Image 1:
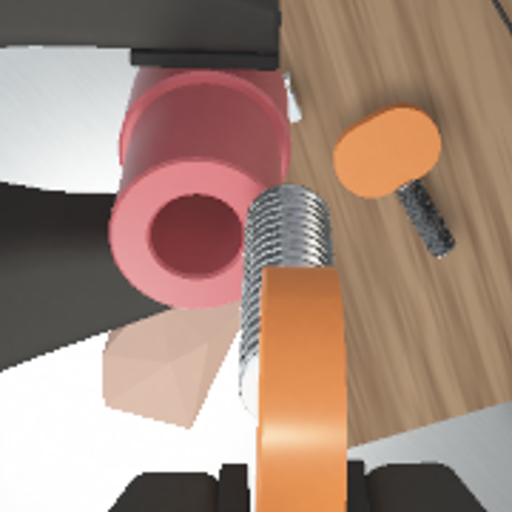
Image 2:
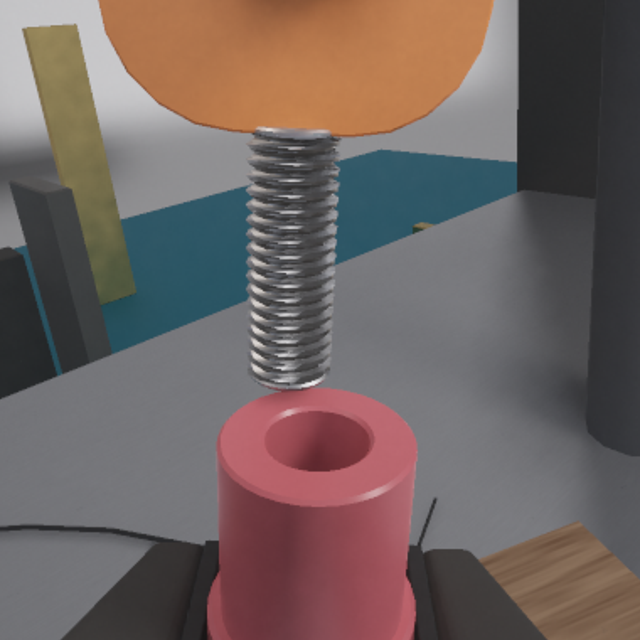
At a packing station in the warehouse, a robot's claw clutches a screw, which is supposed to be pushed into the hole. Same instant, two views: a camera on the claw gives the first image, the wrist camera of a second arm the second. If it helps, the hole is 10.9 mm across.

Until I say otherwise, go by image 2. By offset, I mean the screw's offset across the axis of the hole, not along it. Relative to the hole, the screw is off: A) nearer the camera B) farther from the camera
B

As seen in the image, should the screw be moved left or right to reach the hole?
Right

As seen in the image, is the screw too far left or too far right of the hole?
Too far left

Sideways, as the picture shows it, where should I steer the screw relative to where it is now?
Further right
